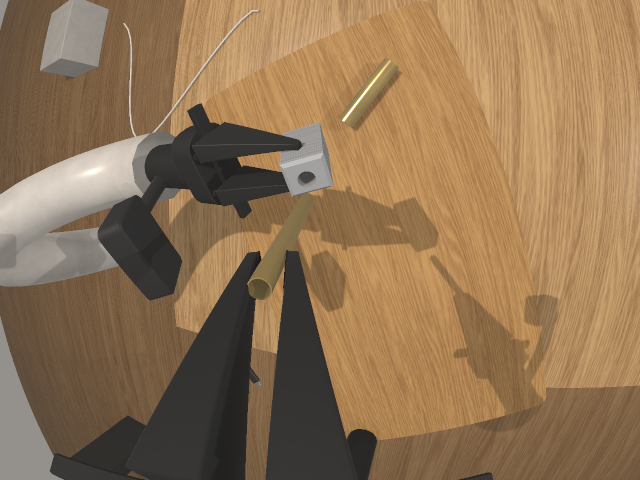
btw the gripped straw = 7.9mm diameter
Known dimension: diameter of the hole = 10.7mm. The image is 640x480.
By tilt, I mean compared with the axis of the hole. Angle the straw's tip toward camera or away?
toward
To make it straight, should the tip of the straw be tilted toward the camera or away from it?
The tip should be tilted 17° toward the camera.
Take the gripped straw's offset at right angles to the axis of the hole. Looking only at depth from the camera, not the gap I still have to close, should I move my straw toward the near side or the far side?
Toward the near side.
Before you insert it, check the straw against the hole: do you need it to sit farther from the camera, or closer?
Closer
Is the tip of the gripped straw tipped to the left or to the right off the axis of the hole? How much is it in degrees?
9° right
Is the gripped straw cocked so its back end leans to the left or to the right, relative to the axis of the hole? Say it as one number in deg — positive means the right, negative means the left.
-9
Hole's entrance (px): (306, 179)
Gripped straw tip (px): (307, 200)
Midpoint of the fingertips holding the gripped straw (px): (273, 256)
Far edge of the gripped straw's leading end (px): (307, 206)
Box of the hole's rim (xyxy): [297, 171, 315, 187]
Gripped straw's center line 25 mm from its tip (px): (299, 214)
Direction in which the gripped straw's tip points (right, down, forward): [0.12, -0.39, 0.91]
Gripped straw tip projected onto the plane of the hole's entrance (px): (307, 186)
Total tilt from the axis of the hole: 19°
